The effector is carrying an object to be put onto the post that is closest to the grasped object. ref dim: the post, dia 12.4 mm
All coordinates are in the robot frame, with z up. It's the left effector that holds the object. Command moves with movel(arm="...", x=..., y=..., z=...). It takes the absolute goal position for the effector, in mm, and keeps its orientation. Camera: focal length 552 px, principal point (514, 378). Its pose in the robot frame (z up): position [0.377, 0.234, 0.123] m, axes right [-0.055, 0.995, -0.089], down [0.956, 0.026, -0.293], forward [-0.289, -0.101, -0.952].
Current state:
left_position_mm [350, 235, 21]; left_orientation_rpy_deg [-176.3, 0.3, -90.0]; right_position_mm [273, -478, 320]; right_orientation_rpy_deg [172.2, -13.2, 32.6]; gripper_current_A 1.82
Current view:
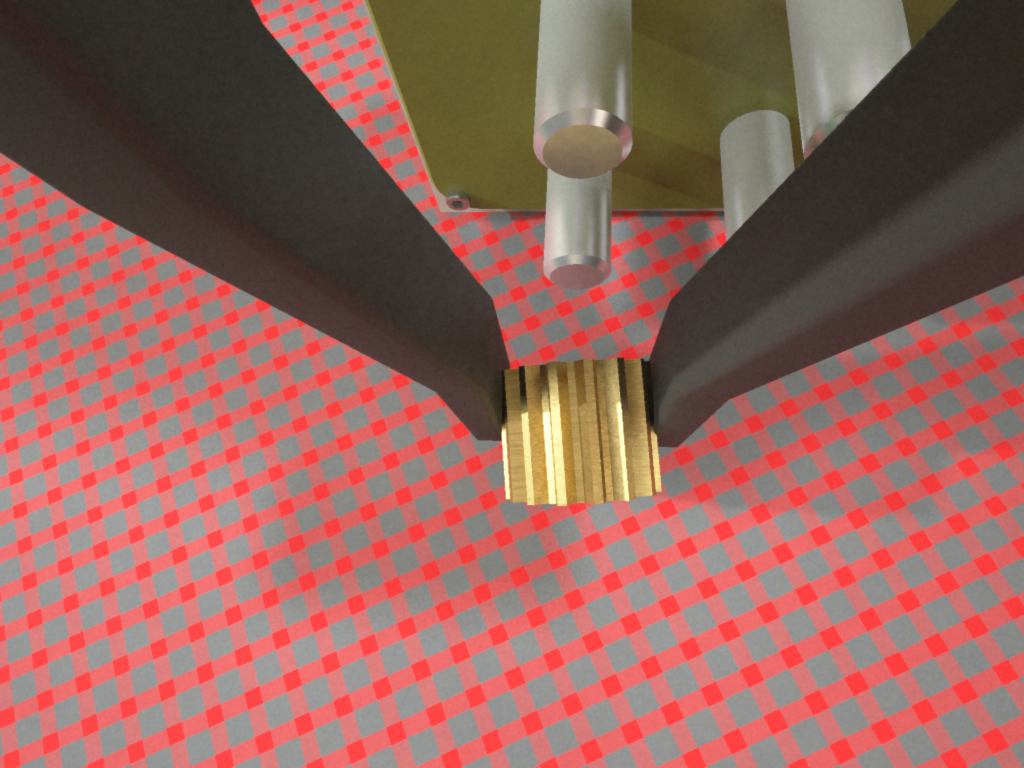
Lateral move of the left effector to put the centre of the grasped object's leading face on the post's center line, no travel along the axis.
movel(arm="left", x=350, y=235, z=24)
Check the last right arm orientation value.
[172.2, -13.2, 32.6]
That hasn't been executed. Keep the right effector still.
movel(arm="right", x=273, y=-478, z=320)
